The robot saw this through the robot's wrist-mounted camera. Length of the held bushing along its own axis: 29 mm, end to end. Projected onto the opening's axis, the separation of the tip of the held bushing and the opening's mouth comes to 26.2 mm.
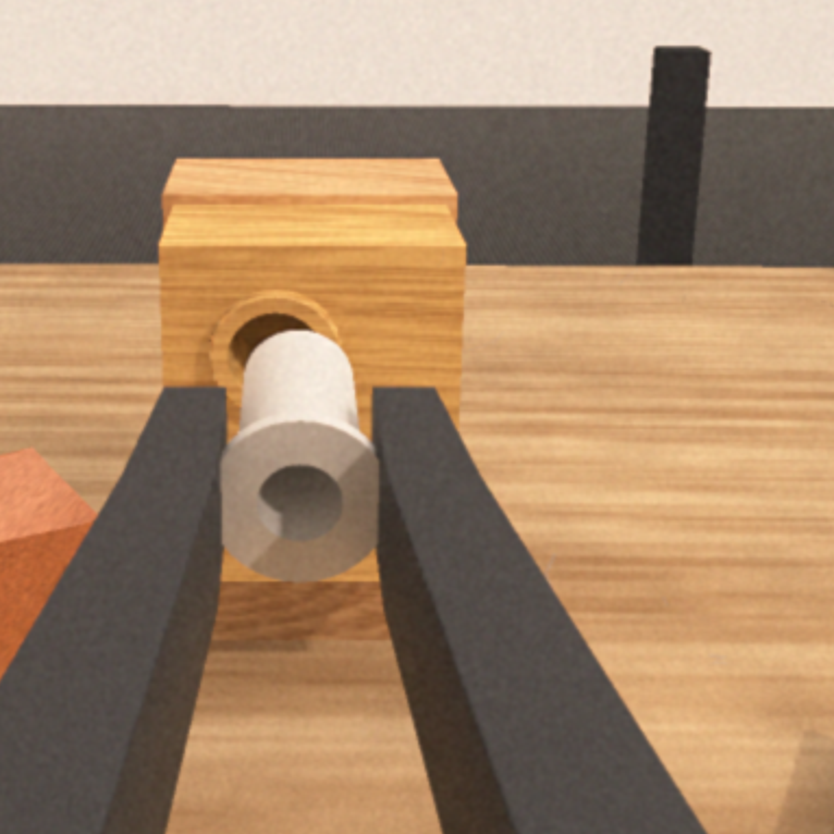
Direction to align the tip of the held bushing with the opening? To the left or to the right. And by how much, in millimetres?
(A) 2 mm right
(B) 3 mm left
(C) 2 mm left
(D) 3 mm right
B
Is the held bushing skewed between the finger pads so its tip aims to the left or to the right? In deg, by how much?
0°
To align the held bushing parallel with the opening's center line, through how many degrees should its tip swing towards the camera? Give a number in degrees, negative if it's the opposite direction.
-1
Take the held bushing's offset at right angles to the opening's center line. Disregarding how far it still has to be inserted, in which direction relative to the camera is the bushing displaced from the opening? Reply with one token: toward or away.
toward
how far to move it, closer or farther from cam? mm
farther, 9 mm
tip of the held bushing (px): [298, 381]
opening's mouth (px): [275, 357]
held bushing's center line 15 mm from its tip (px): [299, 437]
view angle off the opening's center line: 25°
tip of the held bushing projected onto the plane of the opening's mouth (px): [297, 307]
